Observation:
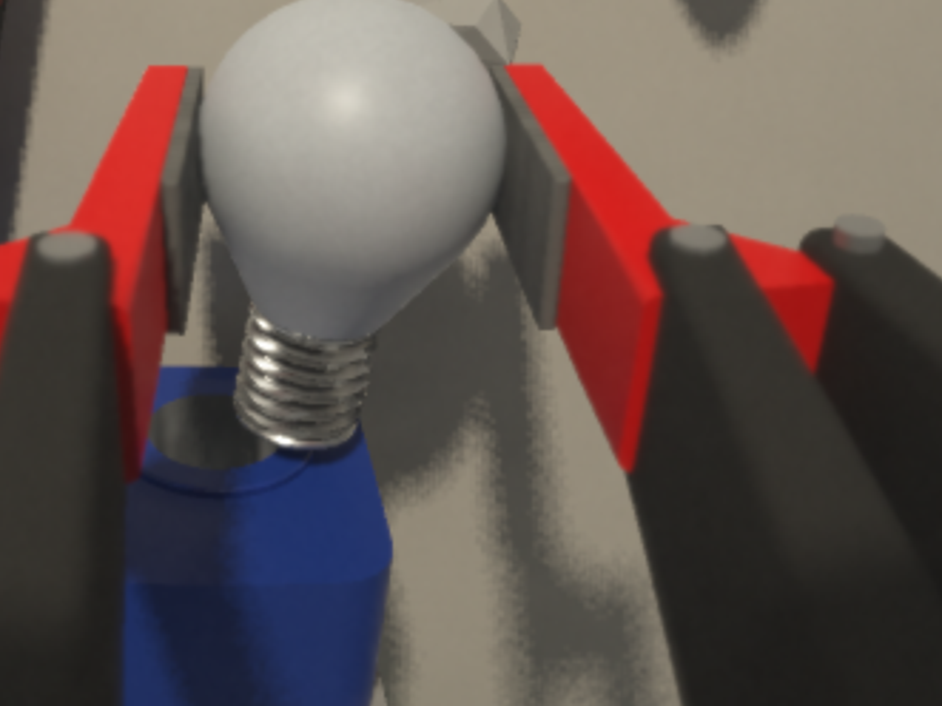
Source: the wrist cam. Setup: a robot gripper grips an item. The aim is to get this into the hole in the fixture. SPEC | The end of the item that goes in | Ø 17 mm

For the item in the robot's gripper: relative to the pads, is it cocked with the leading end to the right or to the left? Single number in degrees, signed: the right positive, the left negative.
-10
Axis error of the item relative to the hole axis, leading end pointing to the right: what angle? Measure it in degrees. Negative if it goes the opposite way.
-7
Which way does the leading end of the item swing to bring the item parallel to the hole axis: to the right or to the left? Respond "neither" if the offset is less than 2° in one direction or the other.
Right
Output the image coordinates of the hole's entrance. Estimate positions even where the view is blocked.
(215, 429)
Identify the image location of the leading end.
(294, 415)
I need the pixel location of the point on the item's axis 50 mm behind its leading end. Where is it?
(369, 53)
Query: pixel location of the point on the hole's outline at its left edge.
(147, 425)
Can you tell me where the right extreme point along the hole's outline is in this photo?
(283, 433)
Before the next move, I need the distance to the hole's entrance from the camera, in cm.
15.6 cm
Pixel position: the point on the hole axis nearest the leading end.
(216, 404)
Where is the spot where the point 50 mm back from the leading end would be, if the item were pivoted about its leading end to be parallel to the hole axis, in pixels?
(319, 46)
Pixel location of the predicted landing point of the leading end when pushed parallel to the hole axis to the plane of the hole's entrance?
(292, 440)
